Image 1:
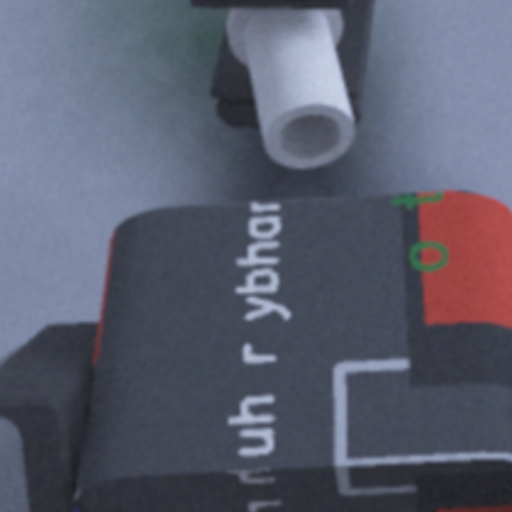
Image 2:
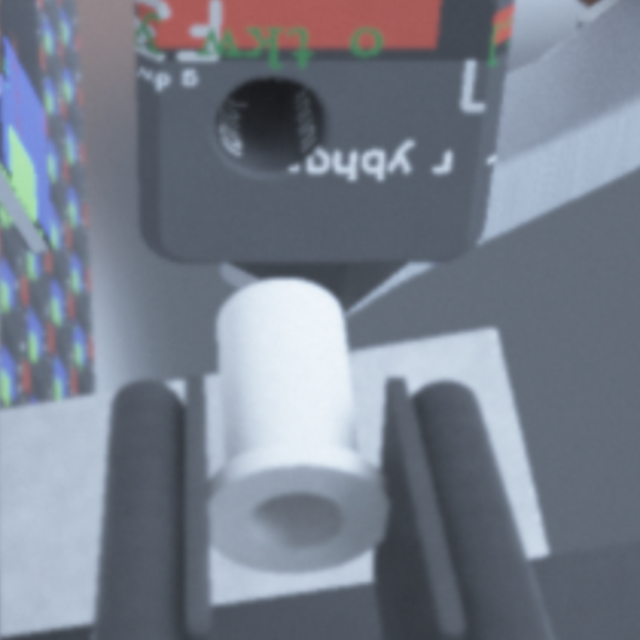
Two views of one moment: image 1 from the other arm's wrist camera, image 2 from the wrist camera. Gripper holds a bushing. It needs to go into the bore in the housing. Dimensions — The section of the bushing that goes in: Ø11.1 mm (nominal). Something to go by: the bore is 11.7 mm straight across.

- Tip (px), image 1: [310, 136]
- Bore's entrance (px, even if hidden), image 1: [334, 333]
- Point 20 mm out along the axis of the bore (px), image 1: [333, 190]
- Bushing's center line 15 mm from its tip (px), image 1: [290, 53]
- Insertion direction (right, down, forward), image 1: [0.03, 0.77, -0.63]
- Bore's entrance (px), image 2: [270, 128]
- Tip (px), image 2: [279, 323]
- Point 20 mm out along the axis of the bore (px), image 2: [282, 236]
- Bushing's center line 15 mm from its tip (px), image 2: [291, 459]
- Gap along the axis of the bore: 29 mm
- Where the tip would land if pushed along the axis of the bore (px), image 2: [263, 151]
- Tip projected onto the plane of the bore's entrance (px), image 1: [307, 338]

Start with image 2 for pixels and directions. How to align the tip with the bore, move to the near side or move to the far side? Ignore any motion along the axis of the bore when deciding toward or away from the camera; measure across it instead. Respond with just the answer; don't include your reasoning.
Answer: Near side

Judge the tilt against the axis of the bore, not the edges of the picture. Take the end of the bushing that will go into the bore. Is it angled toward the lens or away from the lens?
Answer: Toward the lens

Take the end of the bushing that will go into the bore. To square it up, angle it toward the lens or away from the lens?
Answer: Away from the lens

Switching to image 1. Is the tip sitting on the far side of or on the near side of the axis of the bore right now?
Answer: Far side

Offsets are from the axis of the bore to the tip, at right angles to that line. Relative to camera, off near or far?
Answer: Far
